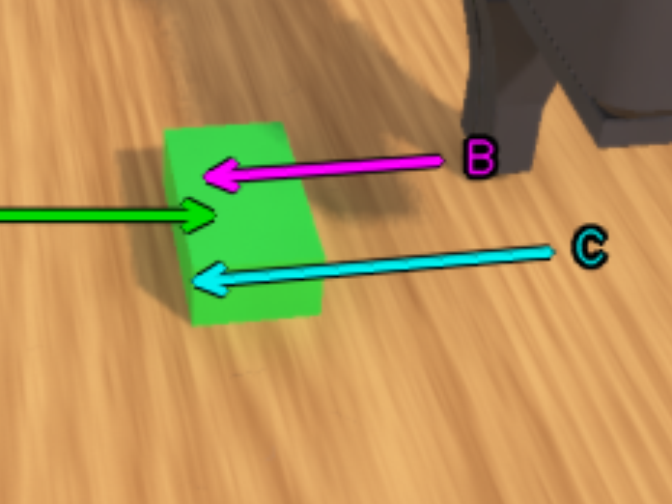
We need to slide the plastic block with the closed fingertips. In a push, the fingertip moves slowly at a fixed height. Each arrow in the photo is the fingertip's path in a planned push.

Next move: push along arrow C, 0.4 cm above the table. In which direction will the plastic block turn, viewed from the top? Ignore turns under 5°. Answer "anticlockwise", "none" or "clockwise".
clockwise
